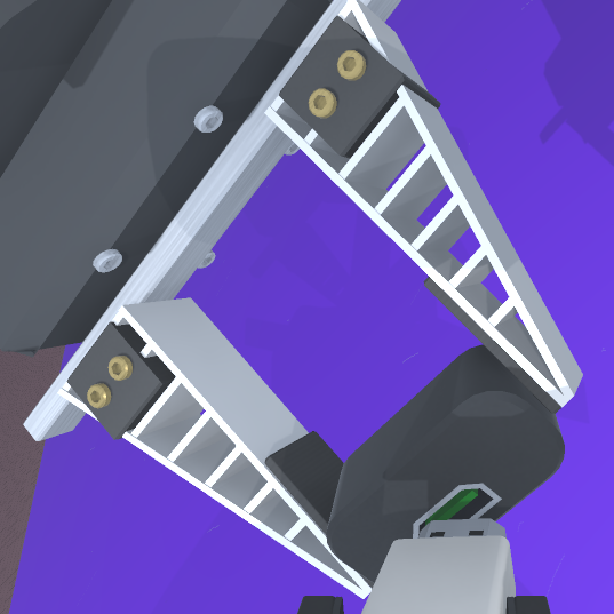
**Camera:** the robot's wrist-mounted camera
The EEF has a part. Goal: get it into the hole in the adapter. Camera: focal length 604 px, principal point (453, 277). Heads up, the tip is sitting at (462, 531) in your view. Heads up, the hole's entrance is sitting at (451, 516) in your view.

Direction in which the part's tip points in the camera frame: [0.16, -0.16, 0.97]
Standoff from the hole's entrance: 1.2 mm
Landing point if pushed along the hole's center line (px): (462, 525)

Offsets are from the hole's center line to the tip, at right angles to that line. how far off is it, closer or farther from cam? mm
farther, 2.1 mm

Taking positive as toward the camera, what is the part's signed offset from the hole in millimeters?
-2.1 mm

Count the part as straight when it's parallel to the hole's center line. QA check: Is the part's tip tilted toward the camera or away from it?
The tip is tilted 11° away from the camera.

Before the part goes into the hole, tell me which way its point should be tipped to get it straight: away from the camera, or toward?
Toward

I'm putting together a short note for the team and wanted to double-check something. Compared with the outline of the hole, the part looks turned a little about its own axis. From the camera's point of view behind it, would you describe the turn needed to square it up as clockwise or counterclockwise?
Counterclockwise

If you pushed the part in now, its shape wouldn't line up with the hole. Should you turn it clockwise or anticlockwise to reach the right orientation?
Turn it anticlockwise.

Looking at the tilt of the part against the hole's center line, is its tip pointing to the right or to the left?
Right

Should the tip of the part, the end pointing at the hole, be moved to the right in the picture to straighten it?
No
